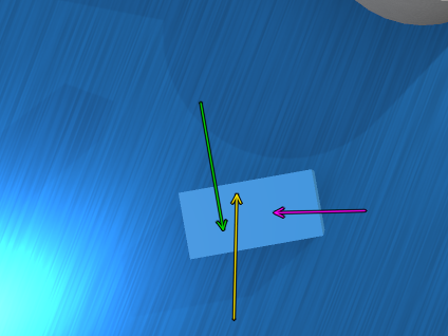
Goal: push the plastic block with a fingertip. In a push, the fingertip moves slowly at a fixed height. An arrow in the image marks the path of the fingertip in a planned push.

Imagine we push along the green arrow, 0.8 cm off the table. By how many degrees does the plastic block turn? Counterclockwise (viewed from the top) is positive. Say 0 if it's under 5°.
51
